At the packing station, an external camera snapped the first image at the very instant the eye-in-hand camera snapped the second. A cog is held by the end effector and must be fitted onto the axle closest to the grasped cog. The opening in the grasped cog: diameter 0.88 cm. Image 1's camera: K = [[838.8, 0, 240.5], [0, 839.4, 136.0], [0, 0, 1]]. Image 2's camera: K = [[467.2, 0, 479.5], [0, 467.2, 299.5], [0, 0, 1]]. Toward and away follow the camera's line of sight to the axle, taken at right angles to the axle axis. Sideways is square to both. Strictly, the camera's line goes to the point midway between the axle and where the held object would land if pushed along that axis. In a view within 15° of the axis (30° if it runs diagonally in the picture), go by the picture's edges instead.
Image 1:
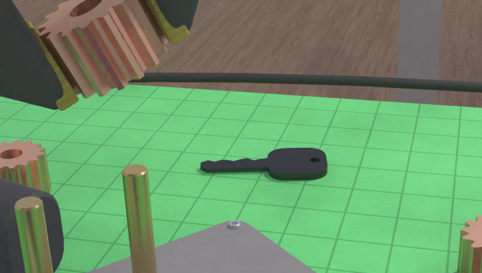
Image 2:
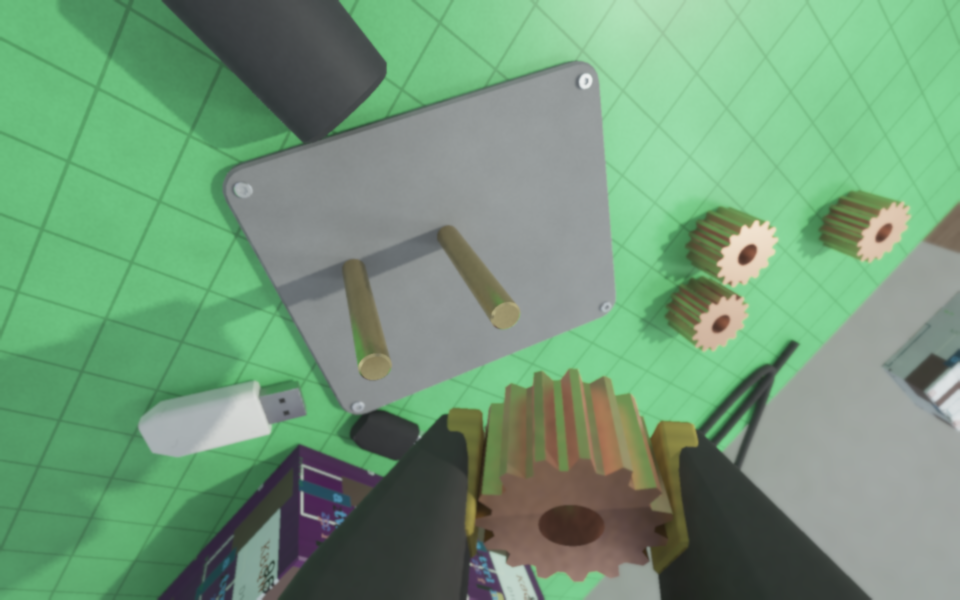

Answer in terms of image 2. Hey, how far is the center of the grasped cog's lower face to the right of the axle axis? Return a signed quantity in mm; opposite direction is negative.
-3.3
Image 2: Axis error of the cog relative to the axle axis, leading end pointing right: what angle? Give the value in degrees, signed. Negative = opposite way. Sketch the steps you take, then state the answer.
Leading end at [563, 430]
10 mm back along its center line: [567, 480]
If it were straight, that would be at [594, 477]
The difference has a component of 23.6 px left
At about 6.79 px/mm, that's 23.6 / 6.79 = 3.5 mm
Its tail end leans asin(3.5 / 10) = 20° that way, so its leading end points right
Answer: 20
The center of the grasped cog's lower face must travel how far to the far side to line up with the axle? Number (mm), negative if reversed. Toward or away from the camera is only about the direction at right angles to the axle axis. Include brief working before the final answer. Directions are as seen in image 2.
Image 2: leading end at [563, 430], axle at [506, 317]
Image 1: leading end at [121, 65], axle at [134, 169]
Let g be the gap along the axis, d the offset away from image 2's camera, and s the offset to the right in image 2
s ≈ -3.3 mm
In image 2 it looks 20.6 mm out along the axis: 0.61 g + 0.79 d + 0.02 s = 20.6
In image 1 it looks 25.6 mm out along the axis: 0.9 g - 0.33 d + 0.29 s = 25.6
Solving: g = 30.5 mm, d = 2.6 mm
Answer: -2.6
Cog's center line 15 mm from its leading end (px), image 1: [90, 14]
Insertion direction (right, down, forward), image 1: [0.04, 0.91, 0.41]
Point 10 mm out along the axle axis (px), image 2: [524, 342]
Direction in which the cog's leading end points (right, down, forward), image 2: [0.09, -0.49, 0.86]
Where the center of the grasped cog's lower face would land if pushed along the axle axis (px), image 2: [499, 333]
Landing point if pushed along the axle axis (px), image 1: [132, 176]
